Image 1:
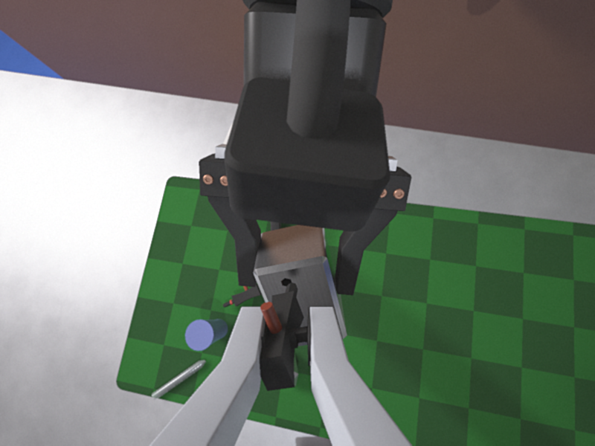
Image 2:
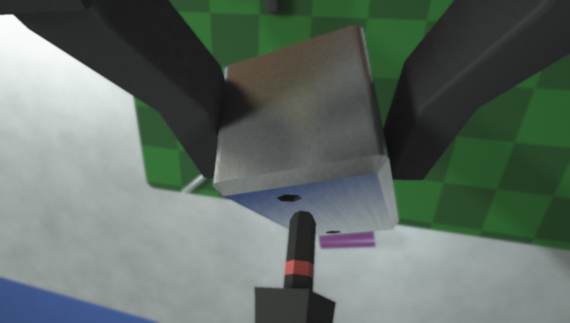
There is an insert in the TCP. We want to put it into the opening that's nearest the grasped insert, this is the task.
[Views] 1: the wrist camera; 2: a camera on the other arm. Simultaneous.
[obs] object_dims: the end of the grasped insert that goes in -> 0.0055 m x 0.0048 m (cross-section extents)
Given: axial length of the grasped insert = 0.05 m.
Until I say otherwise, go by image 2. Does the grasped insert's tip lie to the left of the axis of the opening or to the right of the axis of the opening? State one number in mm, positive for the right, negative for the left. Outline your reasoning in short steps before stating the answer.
Leading end at (303, 214), opening at (289, 198)
Gap along the axis ≈ 4.1 mm
Pushed straight in, it lands at (302, 195)
Its miss has a component of 13.3 px to the right
Scale that way ≈ 4.55 px/mm
Offset = 13.3 / 4.55 = 2.9 mm
So: 2.9

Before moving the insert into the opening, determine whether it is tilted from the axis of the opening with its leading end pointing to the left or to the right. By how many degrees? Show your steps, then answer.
Leading end at (303, 214)
10 mm back along its center line: (300, 263)
If it were straight, that would be at (305, 264)
The difference has a component of 5.9 px to the left
At about 5.19 px/mm, that's 5.9 / 5.19 = 1.1 mm
Its back end leans asin(1.1 / 10) = 6° that way, so its leading end points to the right
So: right, 6°

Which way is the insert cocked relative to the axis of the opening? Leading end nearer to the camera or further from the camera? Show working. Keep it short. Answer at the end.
If it were straight, the insert would be seen about 76° from end-on
It's seen about 69° from end-on
Its back end leans 76 - 69 = 7° nearer to the camera, so its leading end points further from the camera
So: further

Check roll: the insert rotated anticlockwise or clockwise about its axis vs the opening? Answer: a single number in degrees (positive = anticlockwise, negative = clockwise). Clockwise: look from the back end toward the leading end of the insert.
4

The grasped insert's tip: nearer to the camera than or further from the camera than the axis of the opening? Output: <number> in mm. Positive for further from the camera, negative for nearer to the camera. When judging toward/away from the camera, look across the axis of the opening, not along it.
-1.9

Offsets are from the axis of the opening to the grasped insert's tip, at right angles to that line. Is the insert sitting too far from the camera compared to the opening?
No
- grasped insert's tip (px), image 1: (292, 285)
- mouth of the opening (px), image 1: (286, 282)
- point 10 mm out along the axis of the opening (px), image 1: (285, 297)
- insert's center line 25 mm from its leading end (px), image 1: (285, 321)
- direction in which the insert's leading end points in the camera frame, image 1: [0.11, -0.40, 0.91]
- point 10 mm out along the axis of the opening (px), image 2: (290, 244)
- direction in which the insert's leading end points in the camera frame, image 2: [0.10, -0.84, 0.54]
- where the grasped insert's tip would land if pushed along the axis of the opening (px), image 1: (292, 279)

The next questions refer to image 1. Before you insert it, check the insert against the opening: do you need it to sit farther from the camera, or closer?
Farther
